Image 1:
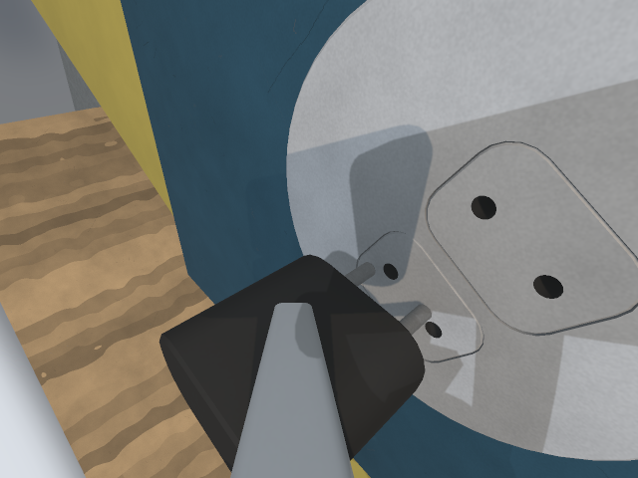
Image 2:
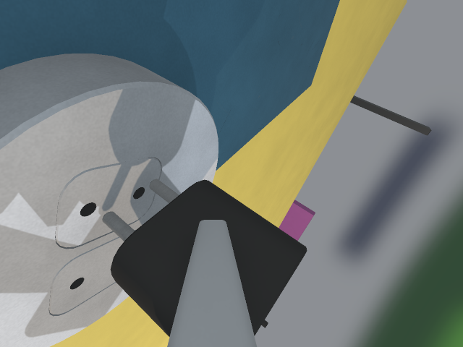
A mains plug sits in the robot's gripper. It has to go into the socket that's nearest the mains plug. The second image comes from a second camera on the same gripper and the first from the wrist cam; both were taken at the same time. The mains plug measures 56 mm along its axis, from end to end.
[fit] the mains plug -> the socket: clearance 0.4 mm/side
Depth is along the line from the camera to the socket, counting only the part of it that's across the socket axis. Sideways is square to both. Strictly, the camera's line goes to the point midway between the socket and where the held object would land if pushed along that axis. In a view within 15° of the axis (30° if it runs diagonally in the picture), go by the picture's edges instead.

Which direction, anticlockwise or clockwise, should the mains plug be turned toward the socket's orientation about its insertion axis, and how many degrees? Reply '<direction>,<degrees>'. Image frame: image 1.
clockwise,25
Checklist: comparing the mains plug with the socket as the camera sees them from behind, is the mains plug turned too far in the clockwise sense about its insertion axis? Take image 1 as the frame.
No
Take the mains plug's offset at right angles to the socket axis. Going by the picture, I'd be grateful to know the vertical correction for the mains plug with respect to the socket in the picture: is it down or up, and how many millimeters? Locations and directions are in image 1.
Down, 4.9 mm
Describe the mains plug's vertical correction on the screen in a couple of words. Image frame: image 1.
Move it down
